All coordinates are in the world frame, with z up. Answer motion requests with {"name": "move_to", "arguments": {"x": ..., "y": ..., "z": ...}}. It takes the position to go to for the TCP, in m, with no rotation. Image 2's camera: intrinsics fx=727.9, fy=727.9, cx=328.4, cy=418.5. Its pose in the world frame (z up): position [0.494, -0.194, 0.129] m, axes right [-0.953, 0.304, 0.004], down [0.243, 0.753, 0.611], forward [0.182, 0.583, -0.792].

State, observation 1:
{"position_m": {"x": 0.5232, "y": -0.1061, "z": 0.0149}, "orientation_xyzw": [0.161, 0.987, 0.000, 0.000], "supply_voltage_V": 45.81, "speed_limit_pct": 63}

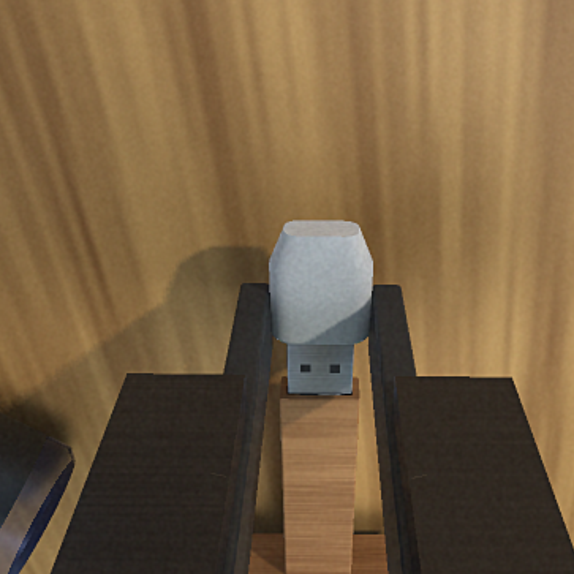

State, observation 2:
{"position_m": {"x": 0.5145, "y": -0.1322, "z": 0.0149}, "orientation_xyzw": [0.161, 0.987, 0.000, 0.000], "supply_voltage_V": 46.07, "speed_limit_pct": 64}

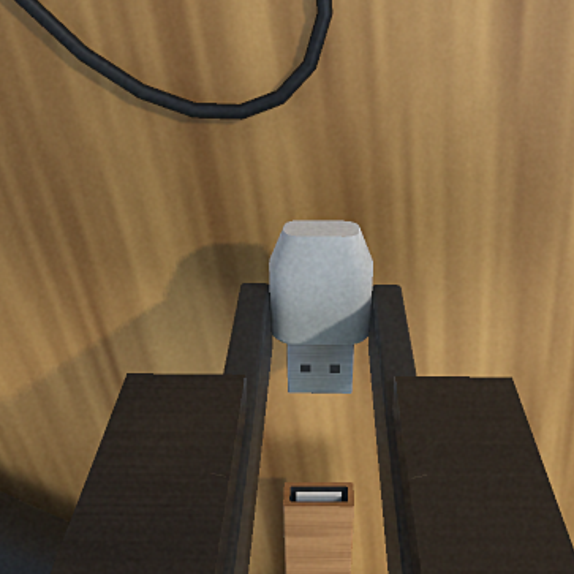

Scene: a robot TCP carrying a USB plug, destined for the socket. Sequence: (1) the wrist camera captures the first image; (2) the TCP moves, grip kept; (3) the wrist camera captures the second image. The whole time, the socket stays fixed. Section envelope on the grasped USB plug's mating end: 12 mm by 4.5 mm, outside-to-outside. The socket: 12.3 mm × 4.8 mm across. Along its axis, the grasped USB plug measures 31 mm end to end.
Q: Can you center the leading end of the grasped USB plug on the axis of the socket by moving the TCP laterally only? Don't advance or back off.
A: {"name": "move_to", "arguments": {"x": 0.5145, "y": -0.1322, "z": 0.0148}}

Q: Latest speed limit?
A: 64%
